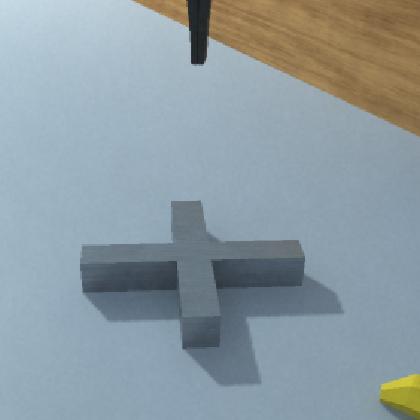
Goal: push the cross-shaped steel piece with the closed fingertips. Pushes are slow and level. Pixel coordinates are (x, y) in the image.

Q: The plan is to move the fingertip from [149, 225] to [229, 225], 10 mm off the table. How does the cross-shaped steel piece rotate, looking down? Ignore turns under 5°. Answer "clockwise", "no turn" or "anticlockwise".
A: clockwise
